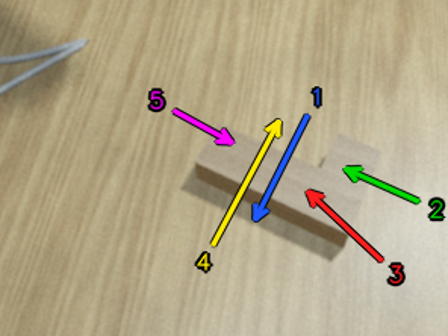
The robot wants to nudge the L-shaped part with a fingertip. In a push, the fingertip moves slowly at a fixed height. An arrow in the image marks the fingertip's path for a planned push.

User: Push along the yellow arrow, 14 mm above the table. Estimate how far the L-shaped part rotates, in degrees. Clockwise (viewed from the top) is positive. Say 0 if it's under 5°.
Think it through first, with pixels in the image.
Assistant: The push goes from (213, 244) to (278, 122).
In the image, it goes mostly up.
The center of mass is at (294, 180). Projected to the push's height, it's at (295, 176).
The push's line passes left of the center of mass.
Pushing up, left of the center of mass, turns it clockwise.
Answer: 53
